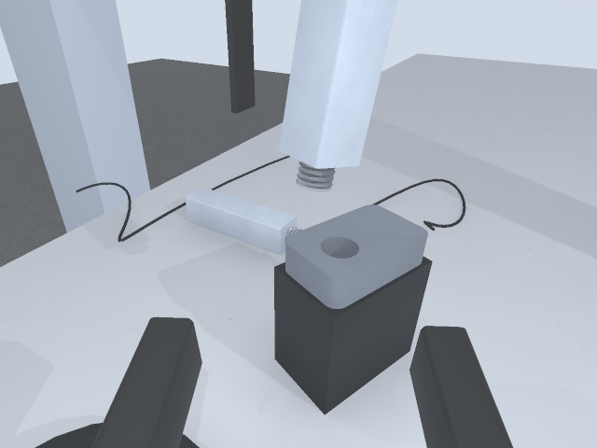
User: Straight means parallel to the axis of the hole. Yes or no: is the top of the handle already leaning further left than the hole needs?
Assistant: no
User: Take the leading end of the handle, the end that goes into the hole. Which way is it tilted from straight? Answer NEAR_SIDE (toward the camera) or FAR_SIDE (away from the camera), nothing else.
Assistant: NEAR_SIDE
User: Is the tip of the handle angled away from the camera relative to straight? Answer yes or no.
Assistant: no
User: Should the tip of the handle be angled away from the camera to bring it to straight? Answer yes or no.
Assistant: yes
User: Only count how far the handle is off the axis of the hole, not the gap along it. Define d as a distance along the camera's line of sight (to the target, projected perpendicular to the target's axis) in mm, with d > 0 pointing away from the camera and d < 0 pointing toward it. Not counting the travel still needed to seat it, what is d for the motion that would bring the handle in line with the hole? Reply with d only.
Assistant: -2.6
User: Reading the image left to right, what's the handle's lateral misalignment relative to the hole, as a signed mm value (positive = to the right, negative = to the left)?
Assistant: -13.5 mm
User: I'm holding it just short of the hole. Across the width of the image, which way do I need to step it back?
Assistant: To the right.
